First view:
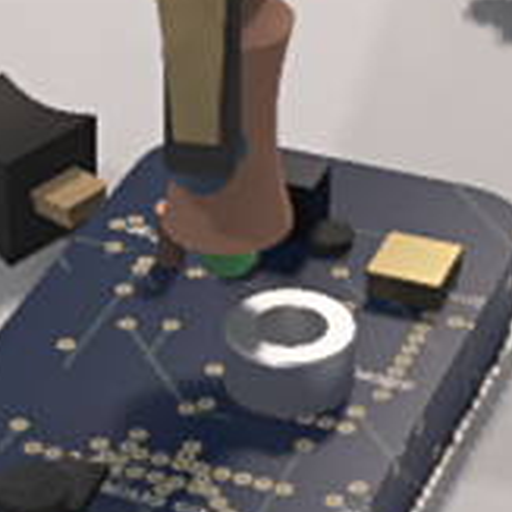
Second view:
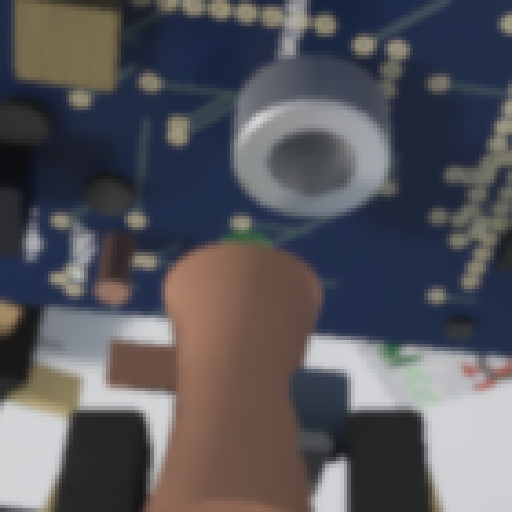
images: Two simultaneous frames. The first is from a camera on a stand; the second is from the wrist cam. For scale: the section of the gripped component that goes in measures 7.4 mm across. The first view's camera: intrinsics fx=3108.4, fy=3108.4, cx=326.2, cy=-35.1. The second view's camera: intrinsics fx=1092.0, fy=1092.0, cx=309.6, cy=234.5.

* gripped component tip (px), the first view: (226, 264)
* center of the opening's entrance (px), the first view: (290, 325)
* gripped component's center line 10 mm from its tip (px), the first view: (227, 188)
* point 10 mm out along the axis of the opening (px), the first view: (291, 249)
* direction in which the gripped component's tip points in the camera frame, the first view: [-0.02, 0.89, 0.46]
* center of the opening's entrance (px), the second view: (312, 164)
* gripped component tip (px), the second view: (245, 247)
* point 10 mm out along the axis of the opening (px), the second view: (312, 243)
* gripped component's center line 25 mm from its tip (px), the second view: (233, 474)
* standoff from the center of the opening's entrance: 2.8 mm
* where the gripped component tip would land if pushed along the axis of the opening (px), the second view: (247, 227)
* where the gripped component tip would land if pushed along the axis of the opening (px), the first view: (226, 285)
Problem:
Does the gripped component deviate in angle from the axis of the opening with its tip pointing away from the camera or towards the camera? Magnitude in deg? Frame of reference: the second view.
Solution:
0°
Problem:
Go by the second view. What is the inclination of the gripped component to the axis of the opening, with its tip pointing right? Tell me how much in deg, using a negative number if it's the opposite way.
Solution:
0
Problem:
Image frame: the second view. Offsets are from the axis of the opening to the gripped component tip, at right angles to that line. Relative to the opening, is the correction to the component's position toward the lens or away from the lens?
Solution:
Toward the lens
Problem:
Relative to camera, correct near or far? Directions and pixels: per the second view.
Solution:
Near
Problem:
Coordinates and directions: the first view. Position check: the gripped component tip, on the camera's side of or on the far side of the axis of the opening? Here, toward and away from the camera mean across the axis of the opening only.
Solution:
far side
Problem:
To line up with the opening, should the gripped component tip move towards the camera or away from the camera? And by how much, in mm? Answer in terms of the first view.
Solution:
towards, 7.9 mm
